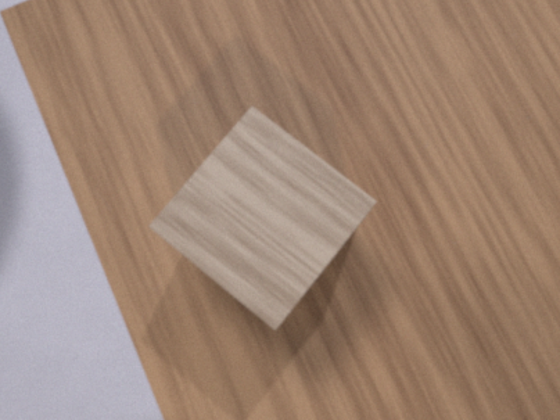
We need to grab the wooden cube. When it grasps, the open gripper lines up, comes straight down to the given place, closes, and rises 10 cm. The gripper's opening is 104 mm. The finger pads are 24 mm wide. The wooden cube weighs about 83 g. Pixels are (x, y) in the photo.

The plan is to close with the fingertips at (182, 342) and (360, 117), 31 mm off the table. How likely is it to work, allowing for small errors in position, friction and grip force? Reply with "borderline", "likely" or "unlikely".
likely
